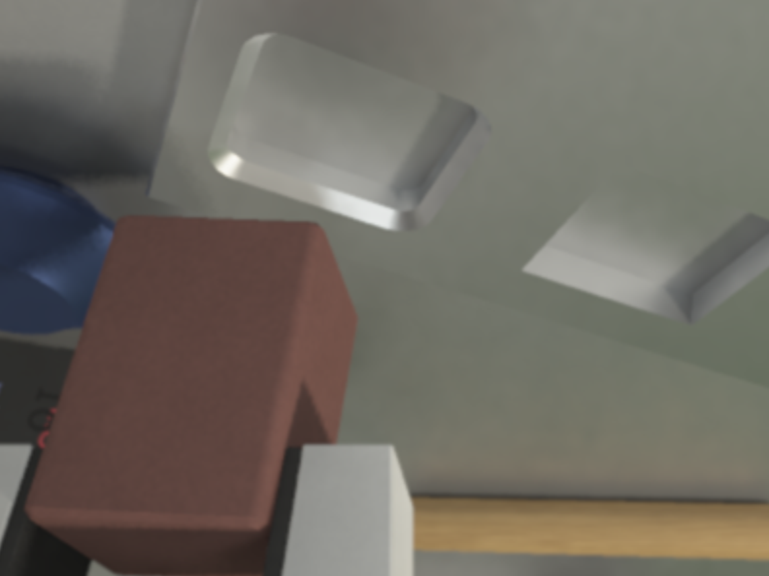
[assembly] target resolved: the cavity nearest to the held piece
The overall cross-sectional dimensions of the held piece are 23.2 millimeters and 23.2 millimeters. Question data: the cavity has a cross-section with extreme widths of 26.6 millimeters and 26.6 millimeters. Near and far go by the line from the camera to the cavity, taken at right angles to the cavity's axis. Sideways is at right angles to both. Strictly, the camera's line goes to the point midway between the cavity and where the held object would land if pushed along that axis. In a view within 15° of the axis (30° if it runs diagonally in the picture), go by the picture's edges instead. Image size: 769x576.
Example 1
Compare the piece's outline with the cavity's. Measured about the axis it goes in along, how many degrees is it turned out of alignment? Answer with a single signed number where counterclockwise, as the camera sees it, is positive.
+27 degrees
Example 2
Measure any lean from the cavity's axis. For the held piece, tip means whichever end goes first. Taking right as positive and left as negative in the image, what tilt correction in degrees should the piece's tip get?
2°
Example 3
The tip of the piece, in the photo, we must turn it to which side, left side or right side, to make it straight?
right
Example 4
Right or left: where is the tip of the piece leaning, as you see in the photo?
left
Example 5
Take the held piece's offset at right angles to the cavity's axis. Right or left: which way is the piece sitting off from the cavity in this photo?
left
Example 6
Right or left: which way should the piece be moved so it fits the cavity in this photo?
right
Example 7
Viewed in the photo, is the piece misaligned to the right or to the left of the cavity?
Left
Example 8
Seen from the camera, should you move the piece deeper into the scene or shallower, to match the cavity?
Shallower
